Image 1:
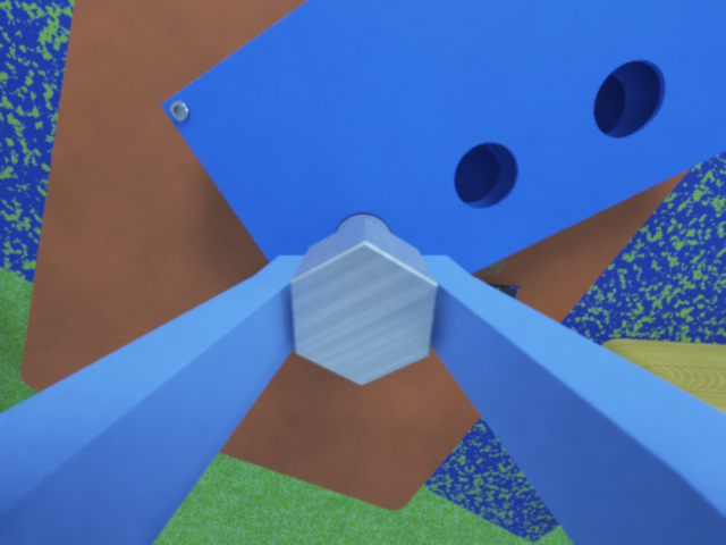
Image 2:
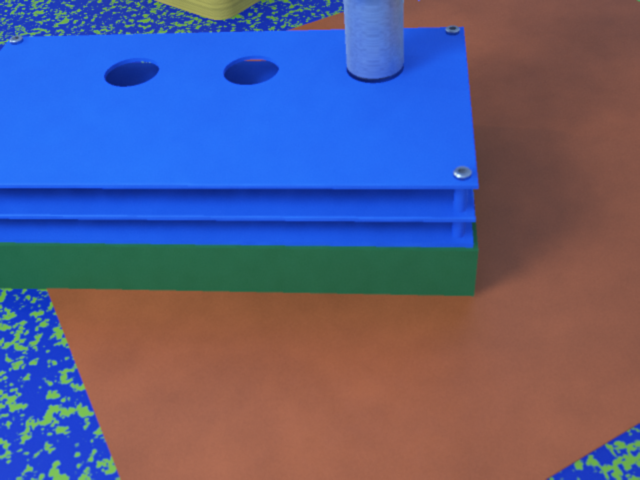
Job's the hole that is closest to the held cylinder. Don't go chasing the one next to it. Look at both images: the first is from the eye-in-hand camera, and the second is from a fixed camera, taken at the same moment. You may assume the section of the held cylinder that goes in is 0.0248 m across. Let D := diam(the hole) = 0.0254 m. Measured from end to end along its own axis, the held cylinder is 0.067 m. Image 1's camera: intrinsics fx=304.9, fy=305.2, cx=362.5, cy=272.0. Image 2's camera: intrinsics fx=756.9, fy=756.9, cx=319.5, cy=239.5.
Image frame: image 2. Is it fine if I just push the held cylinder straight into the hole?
Yes. It's lined up and straight, so slide it straight in.
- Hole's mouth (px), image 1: (363, 242)
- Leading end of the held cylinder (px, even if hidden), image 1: (363, 242)
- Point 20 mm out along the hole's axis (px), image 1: (363, 256)
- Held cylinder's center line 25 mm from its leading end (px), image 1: (363, 261)
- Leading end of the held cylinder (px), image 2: (374, 67)
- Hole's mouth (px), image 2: (375, 67)
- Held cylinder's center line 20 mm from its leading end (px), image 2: (374, 25)
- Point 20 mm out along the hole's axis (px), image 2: (373, 26)
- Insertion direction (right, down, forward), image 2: [0.07, 0.73, 0.68]
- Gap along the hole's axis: 0.2 mm
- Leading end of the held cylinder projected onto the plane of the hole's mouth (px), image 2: (374, 67)
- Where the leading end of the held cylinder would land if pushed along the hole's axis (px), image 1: (363, 242)
